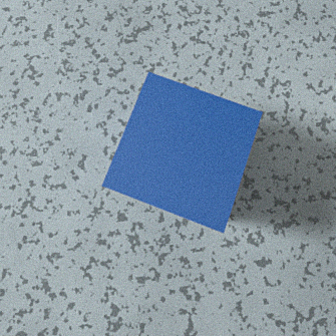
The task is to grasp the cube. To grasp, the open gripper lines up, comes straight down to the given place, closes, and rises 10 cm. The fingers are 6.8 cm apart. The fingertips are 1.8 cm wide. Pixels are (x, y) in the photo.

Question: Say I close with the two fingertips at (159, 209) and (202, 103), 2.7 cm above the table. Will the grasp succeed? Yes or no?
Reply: Yes
